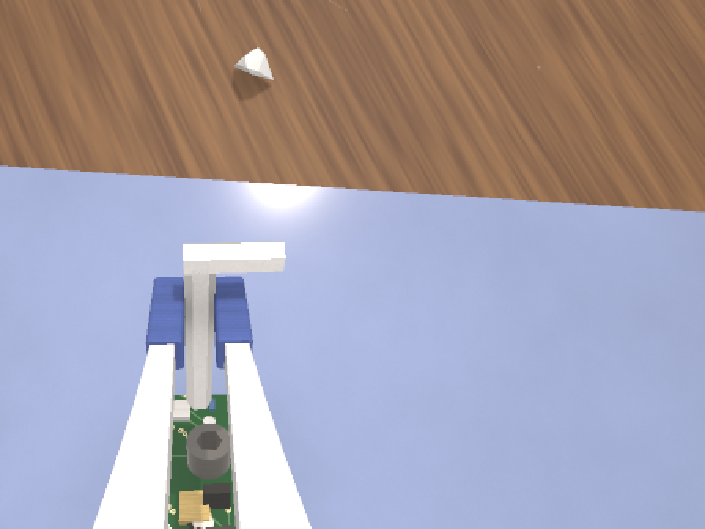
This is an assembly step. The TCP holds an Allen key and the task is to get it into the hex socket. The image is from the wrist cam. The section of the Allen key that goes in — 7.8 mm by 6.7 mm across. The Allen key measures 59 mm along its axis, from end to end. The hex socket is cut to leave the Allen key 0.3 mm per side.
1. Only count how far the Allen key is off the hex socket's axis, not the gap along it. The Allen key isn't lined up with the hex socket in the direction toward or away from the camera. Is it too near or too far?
Too far
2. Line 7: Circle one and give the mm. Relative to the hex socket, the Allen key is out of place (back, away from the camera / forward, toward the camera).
Back, away from the camera, 6.1 mm
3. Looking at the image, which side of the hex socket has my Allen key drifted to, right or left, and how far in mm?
Left, 3.1 mm
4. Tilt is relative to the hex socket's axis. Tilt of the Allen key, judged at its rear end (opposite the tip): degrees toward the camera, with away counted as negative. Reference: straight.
6°
